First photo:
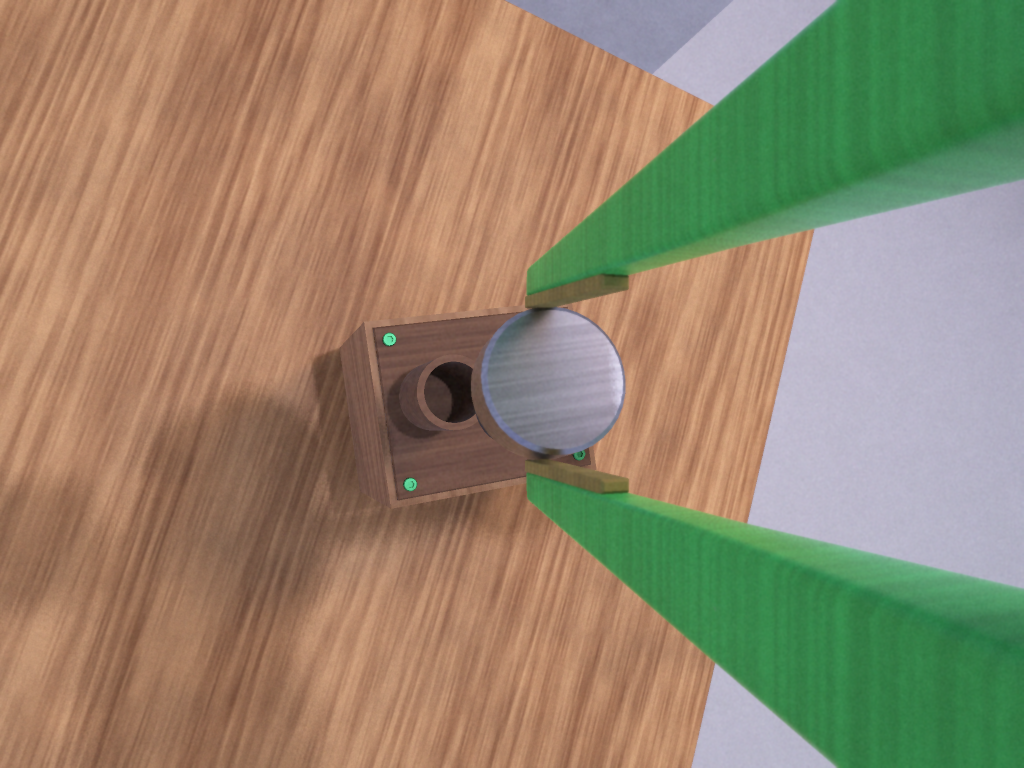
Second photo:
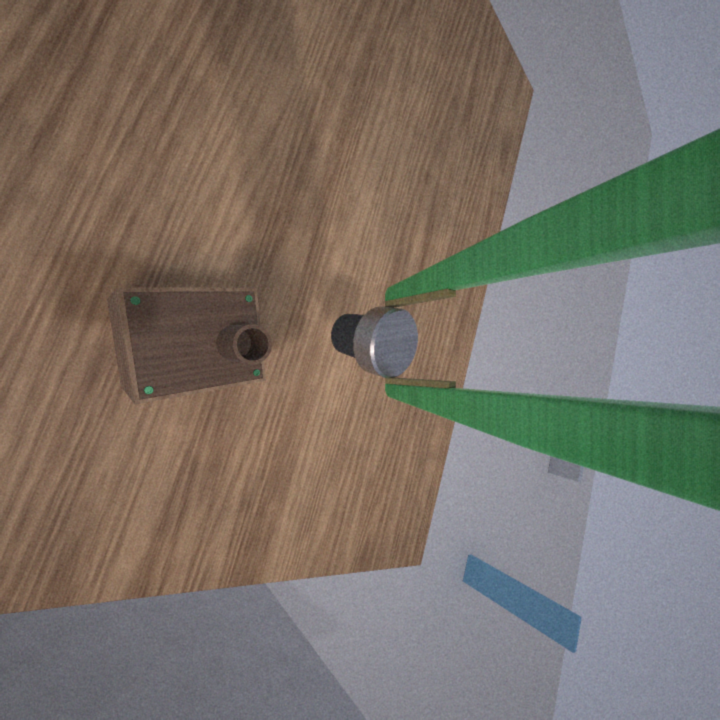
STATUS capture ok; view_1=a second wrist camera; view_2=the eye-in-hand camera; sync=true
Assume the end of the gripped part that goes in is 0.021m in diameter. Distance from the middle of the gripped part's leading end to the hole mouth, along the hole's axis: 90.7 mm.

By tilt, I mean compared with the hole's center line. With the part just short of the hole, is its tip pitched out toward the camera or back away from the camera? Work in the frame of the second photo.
Out toward the camera

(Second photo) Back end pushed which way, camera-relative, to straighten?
Toward the camera.

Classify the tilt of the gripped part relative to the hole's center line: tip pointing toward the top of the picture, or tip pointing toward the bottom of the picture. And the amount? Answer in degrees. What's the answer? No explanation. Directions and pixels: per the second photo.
Up, 8 deg

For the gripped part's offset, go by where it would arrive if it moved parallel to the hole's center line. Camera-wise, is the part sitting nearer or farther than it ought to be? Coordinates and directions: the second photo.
farther

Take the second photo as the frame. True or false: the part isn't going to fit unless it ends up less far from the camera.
True

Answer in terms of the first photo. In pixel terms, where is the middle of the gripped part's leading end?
[514, 405]

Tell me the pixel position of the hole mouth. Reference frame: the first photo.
[454, 392]

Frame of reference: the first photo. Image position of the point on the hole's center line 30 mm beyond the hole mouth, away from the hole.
[478, 387]

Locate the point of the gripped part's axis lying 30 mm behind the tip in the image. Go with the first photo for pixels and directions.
[553, 380]

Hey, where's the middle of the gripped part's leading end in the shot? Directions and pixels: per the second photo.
[346, 333]

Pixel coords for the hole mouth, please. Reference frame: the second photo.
[253, 344]

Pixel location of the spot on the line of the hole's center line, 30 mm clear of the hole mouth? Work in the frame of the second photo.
[272, 345]

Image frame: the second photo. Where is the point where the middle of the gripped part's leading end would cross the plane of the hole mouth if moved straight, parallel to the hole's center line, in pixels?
[266, 333]

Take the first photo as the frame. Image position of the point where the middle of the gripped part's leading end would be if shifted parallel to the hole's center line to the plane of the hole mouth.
[429, 414]

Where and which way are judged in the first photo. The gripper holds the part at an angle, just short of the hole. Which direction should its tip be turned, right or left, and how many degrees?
Left, 4 degrees

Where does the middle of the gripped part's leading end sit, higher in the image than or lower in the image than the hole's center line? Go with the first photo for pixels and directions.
Lower
